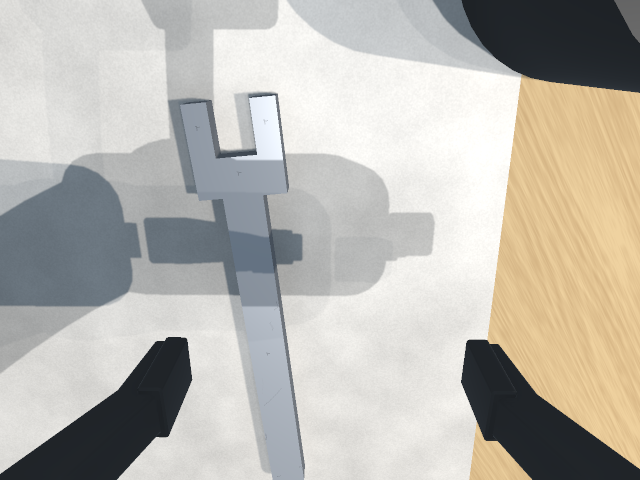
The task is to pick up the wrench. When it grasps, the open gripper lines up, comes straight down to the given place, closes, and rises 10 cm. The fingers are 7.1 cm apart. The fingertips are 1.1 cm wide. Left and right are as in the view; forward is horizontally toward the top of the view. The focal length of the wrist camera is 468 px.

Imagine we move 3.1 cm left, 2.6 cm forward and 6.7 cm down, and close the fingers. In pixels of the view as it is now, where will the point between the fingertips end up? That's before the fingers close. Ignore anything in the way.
(245, 192)

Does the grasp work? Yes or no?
Yes
